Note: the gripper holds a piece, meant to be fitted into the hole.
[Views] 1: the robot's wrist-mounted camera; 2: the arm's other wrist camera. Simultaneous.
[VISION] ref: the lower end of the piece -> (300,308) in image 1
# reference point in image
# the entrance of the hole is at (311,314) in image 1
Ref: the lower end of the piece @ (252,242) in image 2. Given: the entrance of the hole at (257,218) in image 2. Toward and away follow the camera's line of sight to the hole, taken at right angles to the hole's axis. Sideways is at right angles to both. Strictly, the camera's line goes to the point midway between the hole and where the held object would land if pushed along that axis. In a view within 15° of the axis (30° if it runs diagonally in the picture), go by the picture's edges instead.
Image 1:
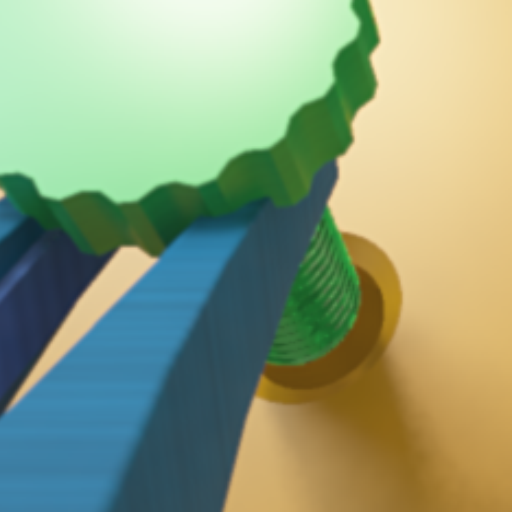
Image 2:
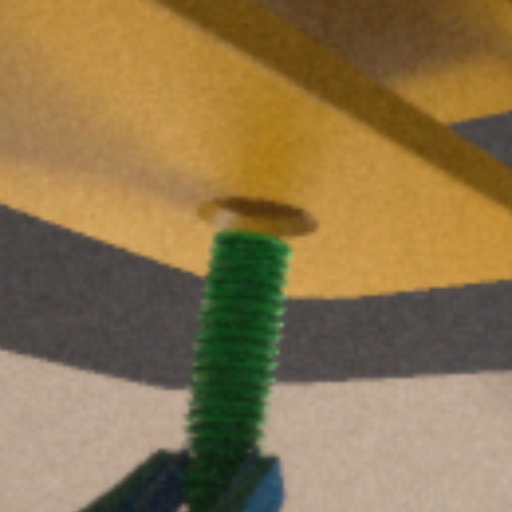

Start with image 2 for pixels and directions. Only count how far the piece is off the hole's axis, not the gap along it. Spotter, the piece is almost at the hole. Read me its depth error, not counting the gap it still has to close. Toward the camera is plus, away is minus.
+1 mm

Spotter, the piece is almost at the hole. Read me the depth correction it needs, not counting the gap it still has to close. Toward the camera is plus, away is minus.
-1 mm

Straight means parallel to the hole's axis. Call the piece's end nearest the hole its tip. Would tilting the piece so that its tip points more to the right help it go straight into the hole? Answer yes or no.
no

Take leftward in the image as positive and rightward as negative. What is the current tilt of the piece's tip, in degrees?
-2.9°
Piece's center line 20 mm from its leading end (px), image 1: (246,197)
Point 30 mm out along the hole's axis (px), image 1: (207,139)
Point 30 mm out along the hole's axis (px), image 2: (234,476)
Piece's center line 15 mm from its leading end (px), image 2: (233,369)
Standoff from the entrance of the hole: 3 mm
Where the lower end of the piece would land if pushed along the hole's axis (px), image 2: (255,216)
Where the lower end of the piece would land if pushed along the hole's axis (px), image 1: (309,323)

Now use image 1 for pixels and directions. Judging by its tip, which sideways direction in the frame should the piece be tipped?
Right
